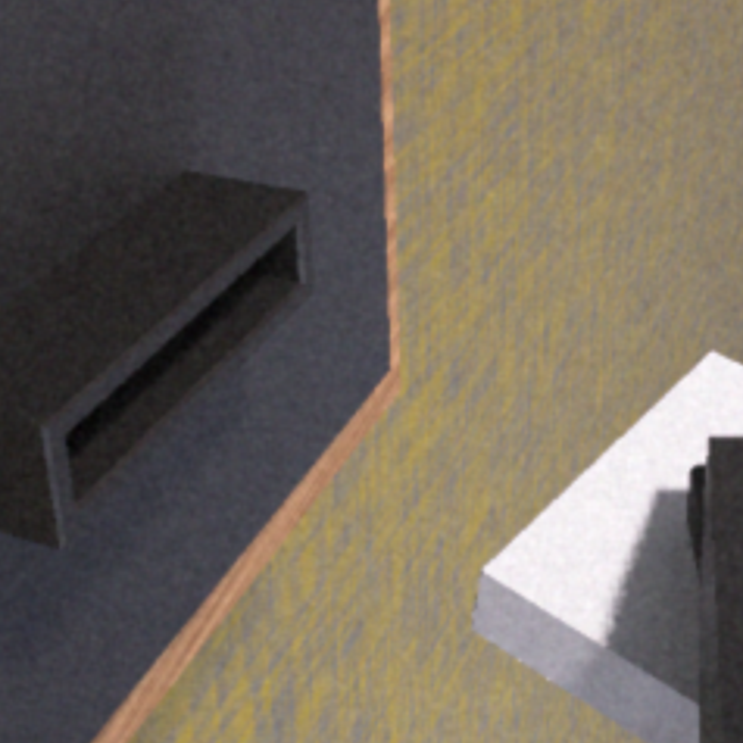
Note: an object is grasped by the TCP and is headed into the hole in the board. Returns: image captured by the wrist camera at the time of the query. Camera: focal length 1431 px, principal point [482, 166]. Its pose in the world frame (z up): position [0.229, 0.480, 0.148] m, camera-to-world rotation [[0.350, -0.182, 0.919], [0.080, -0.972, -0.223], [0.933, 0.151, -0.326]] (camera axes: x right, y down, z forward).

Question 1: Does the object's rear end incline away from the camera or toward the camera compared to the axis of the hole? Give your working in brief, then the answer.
If it were straight, the object would be seen about 78° from end-on
It's seen about 73° from end-on
Its rear end leans 78 - 73 = 5° toward the camera, so its leading end points away from the camera
Final answer: toward
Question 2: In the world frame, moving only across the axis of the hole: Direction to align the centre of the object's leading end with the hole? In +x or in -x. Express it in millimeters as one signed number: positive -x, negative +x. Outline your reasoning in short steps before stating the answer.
Move down in the image ≈ -3.3 mm, along [-0.41, -0.91, 0.00]
Move away from the camera ≈ -5.8 mm, along [0.91, -0.41, 0.00]
x: -3.3 × -0.41 + -5.8 × 0.91 = -3.9 mm
Final answer: +3.9
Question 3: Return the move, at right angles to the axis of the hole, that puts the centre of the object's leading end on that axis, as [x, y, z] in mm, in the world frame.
[-3.9, 5.4, 0.0]
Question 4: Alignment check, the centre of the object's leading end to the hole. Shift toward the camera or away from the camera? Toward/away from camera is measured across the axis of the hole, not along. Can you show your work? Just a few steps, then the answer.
Leading end at [603, 474], hole at [202, 349]
Gap along the axis ≈ 42.2 mm
Pushed straight in, it lands at [220, 386]
Its miss has a component of 26.3 px away from the camera
Scale that way ≈ 4.55 px/mm
Offset = 26.3 / 4.55 = 5.8 mm
Final answer: toward
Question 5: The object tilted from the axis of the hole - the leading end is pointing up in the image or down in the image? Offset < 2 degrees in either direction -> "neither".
up
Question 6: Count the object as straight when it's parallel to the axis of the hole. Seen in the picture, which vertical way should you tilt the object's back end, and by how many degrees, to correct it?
Up, 15°
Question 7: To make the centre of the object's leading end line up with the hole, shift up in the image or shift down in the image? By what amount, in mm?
up, 3.3 mm
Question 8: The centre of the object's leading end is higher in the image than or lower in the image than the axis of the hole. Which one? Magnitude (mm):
lower, 3.3 mm
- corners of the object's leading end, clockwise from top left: [480, 569], [711, 350], [697, 401], [469, 628]
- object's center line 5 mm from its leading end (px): [647, 499]
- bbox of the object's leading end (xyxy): [469, 350, 711, 628]
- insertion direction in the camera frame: [-0.93, -0.15, 0.33]
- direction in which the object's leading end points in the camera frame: [-0.81, -0.38, 0.45]
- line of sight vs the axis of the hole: 62 degrees
